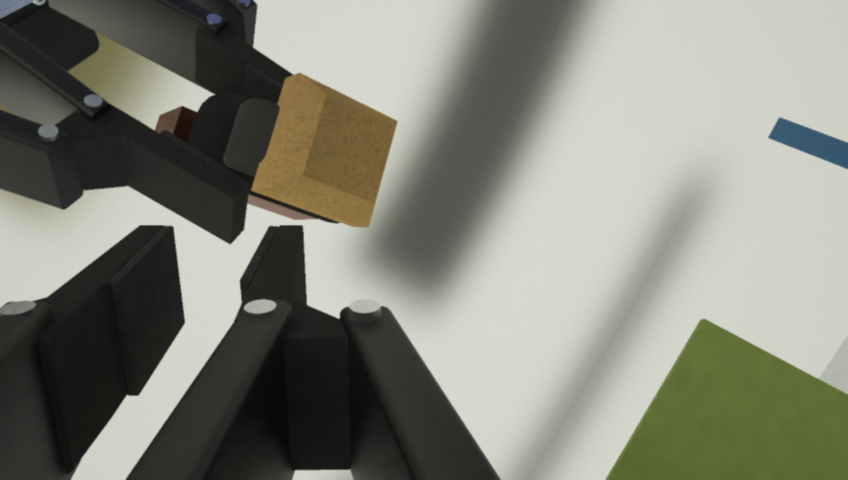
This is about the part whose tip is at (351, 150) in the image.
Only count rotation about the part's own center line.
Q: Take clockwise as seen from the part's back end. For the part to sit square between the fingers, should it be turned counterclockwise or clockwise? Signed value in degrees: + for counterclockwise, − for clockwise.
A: 32
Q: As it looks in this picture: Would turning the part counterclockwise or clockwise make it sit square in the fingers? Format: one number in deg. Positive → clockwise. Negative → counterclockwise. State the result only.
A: 32
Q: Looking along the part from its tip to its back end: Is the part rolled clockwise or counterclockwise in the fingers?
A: Counterclockwise
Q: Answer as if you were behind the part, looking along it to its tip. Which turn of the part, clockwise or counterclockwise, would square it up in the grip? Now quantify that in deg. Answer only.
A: 32° counterclockwise
